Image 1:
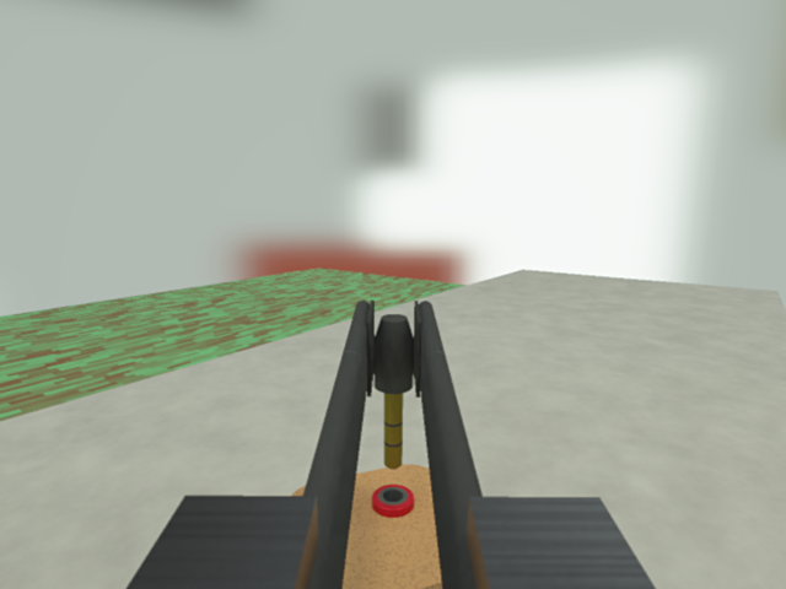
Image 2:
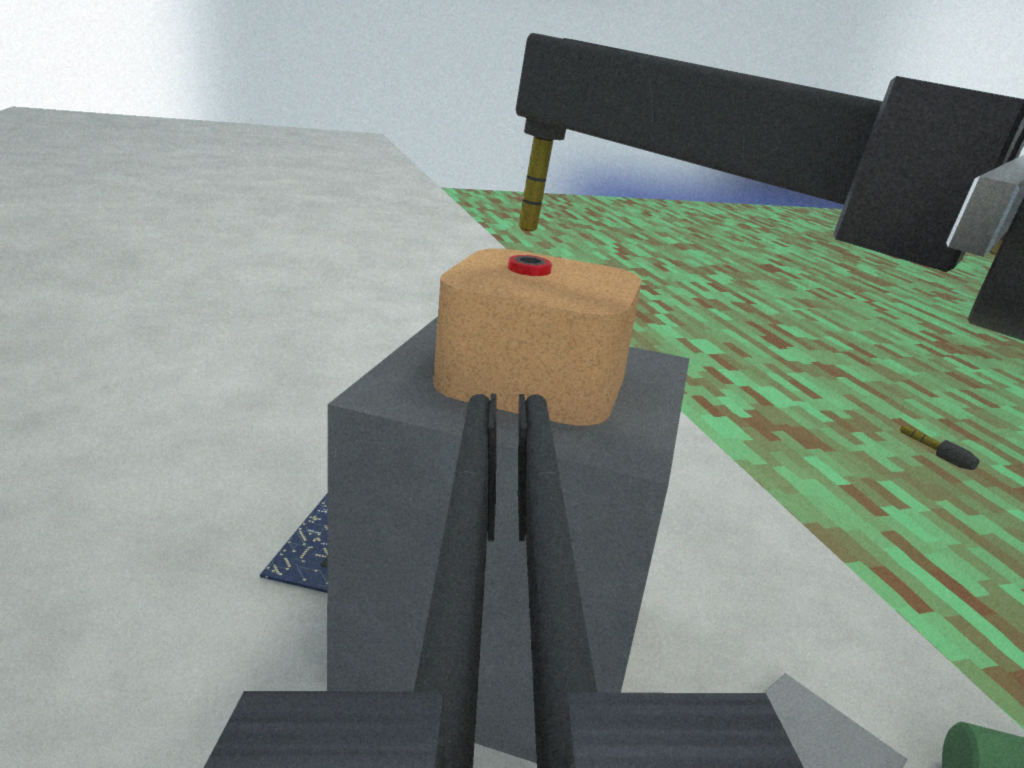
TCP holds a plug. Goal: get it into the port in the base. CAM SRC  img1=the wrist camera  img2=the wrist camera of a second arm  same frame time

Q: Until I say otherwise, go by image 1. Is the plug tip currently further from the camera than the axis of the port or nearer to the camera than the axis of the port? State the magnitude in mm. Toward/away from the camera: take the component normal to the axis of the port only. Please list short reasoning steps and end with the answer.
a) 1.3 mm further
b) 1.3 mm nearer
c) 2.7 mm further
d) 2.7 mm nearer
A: Image 1: lower end at (393, 465), port at (393, 495)
Image 2: lower end at (527, 229), port at (530, 260)
Let g be the gap along the axis, d the offset away from image 1's camera, and s the offset to the right in image 1
s ≈ 0.0 mm
In image 1 it looks 9.6 mm out along the axis: 0.83 g + 0.56 d = 9.6
In image 2 it looks -2.2 mm across the axis (right is positive): -0.83 d + 0.56 s = -2.2
Solving: g = 9.8 mm, d = 2.7 mm
Answer: c
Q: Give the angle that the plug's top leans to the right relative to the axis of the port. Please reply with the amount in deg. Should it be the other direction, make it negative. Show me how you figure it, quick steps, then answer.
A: Lower end at (393, 465)
50 mm back along its center line: (394, 327)
If it were straight, that would be at (393, 323)
The difference has a component of 0.4 px to the right
At about 3.14 px/mm, that's 0.4 / 3.14 = 0.1 mm
Its top leans asin(0.1 / 50) = 0° that way
Answer: 0
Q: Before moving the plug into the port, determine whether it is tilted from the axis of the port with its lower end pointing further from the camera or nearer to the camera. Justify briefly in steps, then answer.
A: If it were straight, the plug would be seen about 59° from end-on
It's seen about 55° from end-on
Its top leans 59 - 55 = 4° nearer to the camera, so its lower end points further from the camera
Answer: Further
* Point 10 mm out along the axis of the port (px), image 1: (393, 469)
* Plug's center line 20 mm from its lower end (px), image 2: (538, 168)
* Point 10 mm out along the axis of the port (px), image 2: (533, 230)
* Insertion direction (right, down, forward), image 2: [-0.11, 0.90, 0.41]
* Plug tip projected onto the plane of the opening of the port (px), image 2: (523, 258)
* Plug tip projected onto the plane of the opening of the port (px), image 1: (393, 491)
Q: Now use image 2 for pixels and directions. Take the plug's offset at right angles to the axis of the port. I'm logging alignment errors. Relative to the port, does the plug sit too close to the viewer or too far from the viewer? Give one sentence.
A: It sits too far from the viewer.
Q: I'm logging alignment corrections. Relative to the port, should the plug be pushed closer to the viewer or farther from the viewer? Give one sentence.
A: It should be pushed closer to the viewer.
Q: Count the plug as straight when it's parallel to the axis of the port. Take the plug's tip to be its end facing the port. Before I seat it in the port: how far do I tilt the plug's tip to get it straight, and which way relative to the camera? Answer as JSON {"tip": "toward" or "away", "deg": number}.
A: {"tip": "toward", "deg": 2}
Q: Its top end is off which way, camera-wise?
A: Toward the camera.
